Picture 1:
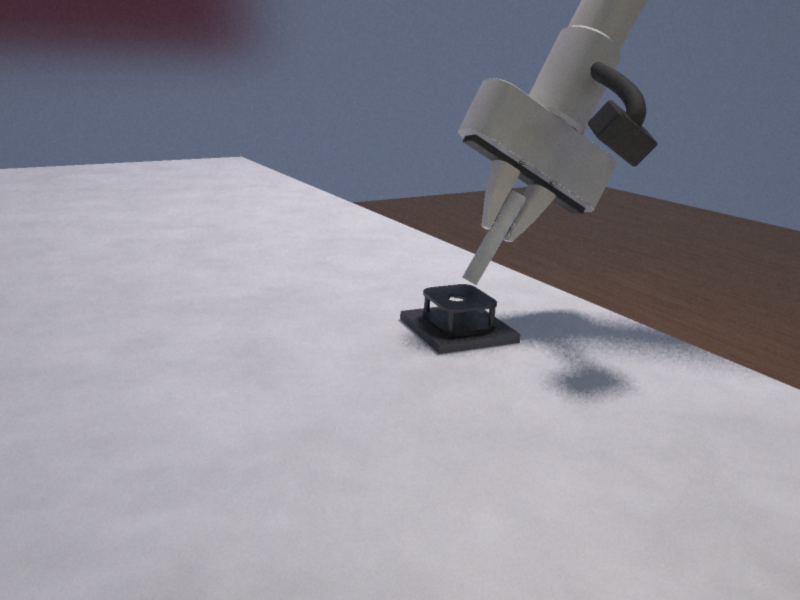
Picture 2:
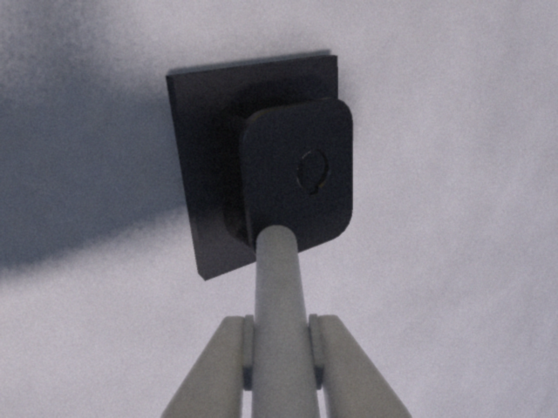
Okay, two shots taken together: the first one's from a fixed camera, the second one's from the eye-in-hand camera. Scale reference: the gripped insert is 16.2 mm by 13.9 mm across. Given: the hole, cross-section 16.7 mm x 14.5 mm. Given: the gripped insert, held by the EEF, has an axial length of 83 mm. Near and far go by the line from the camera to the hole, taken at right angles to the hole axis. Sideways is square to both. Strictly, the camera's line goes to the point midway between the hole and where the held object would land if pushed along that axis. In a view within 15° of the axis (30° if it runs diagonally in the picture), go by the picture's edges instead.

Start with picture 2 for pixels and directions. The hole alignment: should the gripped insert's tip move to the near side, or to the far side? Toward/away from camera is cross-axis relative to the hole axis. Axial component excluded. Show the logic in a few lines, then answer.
Picture 2: tip at (276, 243), hole at (314, 170)
Picture 1: tip at (469, 281), hole at (456, 297)
Let g be the gap along the axis, d the offset away from picture 2's camera, and s the offset downward in picture 2
s ≈ 29.2 mm
In picture 2 it looks -2.9 mm out along the axis: 0.65 g + 0.75 d - 0.11 s = -2.9
In picture 1 it looks 14.0 mm out along the axis: 0.95 g + 0.06 d + 0.31 s = 14.0
Solving: g = 5.5 mm, d = -4.3 mm
Final answer: far side
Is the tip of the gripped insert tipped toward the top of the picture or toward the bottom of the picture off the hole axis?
up
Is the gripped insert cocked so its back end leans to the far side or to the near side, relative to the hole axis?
near side
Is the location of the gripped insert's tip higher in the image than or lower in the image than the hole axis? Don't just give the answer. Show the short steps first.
Tip at (276, 243), hole at (314, 170)
Gap along the axis ≈ 5.3 mm
Pushed straight in, it lands at (268, 237)
Its miss has a component of 80.5 px toward the bottom of the picture
Scale that way ≈ 2.75 px/mm
Offset = 80.5 / 2.75 = 29.3 mm
Final answer: lower
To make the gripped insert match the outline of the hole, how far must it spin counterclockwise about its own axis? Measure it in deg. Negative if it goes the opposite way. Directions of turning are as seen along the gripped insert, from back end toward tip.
4
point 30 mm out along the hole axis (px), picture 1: (458, 261)
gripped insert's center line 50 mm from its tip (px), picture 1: (499, 229)
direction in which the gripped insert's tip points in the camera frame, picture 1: [-0.49, 0.87, 0.08]
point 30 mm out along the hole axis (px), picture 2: (372, 193)
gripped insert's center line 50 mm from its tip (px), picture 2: (281, 342)
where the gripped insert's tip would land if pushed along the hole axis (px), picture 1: (468, 287)
